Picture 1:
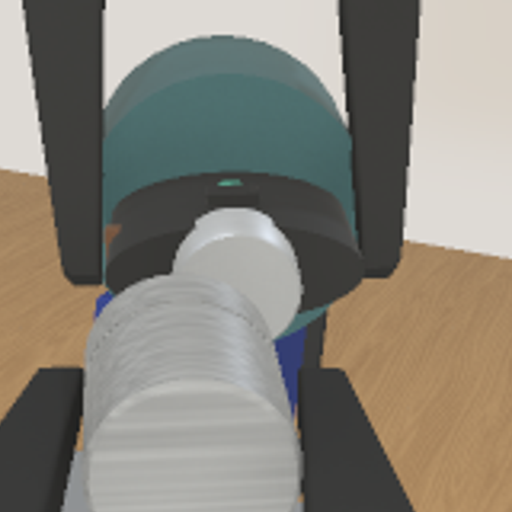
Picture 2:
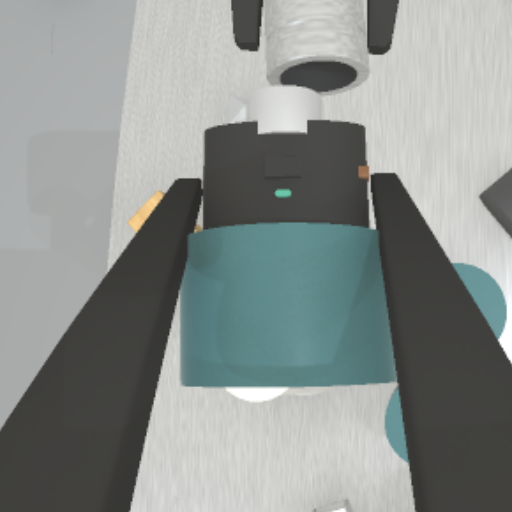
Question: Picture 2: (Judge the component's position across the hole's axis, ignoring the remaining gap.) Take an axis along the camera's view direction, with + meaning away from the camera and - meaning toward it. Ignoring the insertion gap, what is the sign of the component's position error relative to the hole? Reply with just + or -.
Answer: -
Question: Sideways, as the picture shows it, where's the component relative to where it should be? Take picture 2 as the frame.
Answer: Too far left
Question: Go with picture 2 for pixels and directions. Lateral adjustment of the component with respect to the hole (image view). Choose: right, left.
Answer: Right
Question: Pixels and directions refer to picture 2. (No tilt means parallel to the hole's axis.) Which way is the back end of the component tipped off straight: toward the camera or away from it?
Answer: The back end is tipped away from the camera.
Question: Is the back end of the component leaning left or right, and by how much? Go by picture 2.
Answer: Left, 2°
